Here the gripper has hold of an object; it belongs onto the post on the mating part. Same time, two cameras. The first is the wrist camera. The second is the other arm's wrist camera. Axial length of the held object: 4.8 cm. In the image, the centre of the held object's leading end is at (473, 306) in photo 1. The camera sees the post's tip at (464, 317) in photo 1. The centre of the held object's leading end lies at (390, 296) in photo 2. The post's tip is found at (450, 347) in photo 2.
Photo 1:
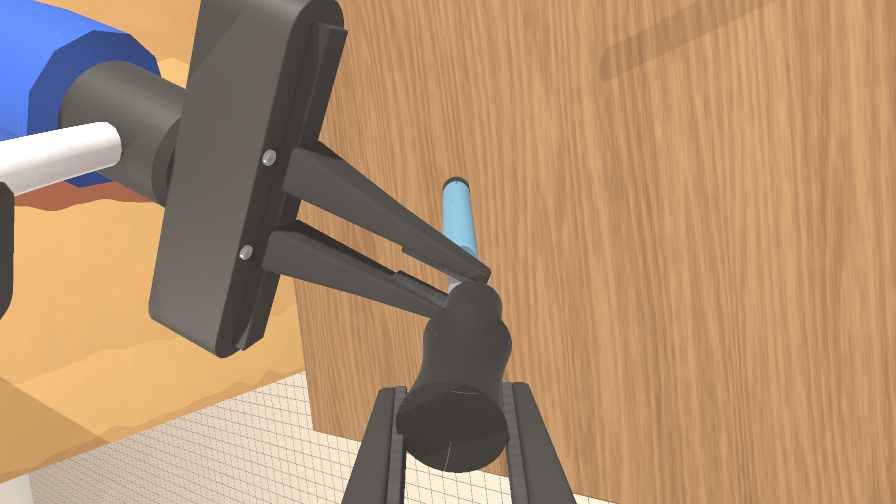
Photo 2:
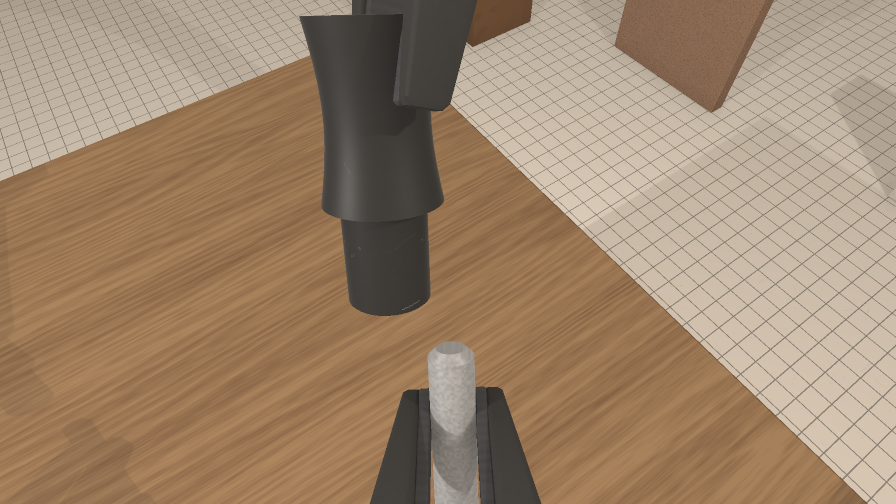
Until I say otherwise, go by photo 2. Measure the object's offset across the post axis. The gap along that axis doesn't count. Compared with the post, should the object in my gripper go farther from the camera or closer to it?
It should go farther from the camera.
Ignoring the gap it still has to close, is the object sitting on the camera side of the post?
Yes
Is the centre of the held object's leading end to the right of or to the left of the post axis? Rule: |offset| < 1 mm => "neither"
left
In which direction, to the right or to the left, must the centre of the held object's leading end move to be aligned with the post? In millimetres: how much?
right, 10.8 mm
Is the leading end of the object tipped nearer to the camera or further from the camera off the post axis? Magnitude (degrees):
further, 8°
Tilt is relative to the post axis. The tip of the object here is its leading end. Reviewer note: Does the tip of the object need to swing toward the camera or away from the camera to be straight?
The tip needs to swing 8° toward the camera.
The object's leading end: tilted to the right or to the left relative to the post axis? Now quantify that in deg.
0°
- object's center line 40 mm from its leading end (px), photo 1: (456, 402)
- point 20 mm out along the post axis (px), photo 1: (466, 358)
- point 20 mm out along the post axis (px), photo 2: (446, 247)
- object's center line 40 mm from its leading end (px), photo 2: (374, 68)
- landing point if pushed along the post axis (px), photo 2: (394, 353)
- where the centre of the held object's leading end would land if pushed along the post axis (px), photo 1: (471, 285)
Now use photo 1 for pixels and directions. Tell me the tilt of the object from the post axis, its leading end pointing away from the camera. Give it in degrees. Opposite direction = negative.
3
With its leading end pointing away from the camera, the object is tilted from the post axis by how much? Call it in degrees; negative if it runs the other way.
3
